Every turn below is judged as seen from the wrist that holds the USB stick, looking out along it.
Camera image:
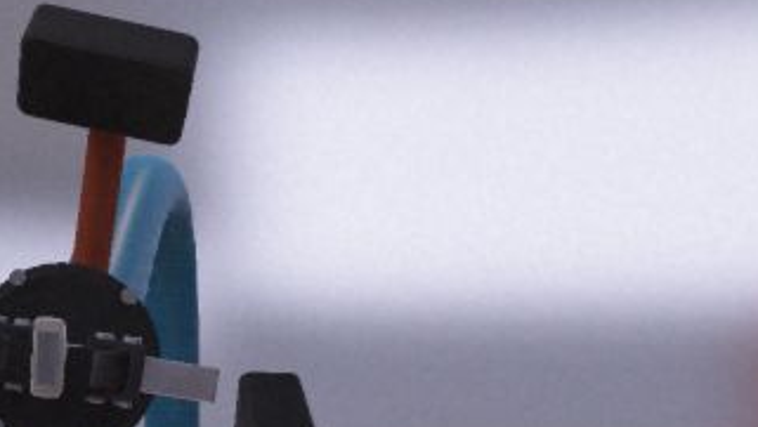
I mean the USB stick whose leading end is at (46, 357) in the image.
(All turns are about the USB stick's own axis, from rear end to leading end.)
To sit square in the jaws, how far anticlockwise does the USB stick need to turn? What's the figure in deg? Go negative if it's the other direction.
6
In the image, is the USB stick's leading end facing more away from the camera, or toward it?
Toward
